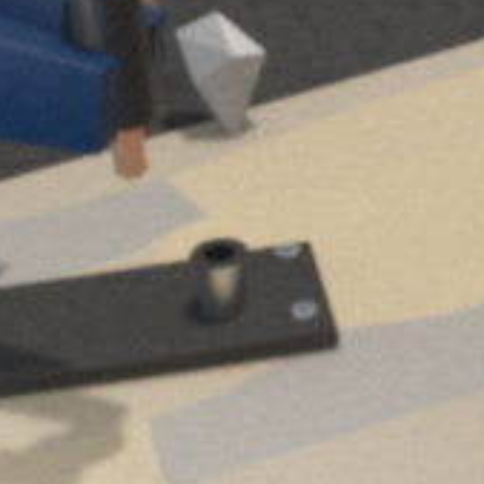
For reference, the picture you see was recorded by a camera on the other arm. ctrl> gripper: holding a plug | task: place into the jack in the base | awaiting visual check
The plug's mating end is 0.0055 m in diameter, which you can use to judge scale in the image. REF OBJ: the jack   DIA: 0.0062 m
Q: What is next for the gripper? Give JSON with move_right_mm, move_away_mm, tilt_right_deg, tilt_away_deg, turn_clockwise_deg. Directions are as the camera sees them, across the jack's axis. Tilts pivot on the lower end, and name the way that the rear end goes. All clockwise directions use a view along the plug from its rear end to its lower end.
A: {"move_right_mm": 13.2, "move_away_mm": 25.0, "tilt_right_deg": 0, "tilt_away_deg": 0, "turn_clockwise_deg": 0}
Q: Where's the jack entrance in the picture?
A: (218, 253)
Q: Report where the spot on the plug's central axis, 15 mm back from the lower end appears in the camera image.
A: (119, 93)
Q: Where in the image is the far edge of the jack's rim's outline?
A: (217, 244)
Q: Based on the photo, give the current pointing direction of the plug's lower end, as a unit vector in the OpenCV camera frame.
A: [0.14, 0.89, 0.43]
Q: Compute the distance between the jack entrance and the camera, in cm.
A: 29.6 cm
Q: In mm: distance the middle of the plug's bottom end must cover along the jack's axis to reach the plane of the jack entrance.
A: 33 mm
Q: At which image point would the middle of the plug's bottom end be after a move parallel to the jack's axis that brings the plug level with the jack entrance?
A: (158, 337)
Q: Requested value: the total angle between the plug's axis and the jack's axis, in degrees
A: 0.0
